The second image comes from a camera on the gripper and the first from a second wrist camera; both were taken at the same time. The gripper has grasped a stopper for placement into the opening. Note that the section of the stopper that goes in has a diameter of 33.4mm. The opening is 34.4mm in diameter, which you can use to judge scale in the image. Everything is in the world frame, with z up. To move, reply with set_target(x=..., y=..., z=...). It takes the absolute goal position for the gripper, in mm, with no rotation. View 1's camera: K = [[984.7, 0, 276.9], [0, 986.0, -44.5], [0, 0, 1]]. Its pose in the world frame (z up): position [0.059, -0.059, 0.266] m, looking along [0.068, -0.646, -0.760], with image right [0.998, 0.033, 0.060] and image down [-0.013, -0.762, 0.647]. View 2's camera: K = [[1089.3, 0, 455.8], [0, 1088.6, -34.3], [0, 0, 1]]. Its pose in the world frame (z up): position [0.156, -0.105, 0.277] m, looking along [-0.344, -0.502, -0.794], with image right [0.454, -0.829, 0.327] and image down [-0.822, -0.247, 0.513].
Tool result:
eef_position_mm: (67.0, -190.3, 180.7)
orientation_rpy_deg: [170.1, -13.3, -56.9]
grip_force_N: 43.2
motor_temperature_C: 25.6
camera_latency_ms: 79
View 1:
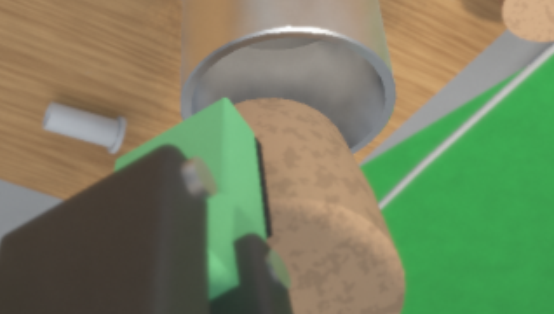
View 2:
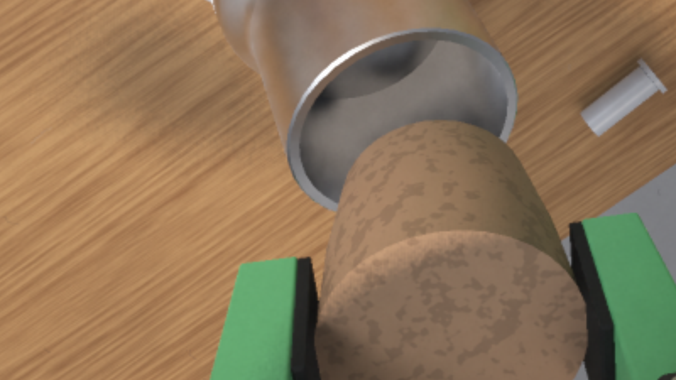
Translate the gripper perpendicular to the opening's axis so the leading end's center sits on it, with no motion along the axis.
set_target(x=71.5, y=-186.4, z=180.7)
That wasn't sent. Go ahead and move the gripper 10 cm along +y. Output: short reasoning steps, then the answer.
Now at (67.0, -190.3, 180.7)
Move by (0.0, 100.0, 0.0)
x: 67.0 + 0.0 = 67.0
y: -190.3 + 100.0 = -90.3
z: 180.7 + 0.0 = 180.7
Answer: set_target(x=67.0, y=-90.3, z=180.7)
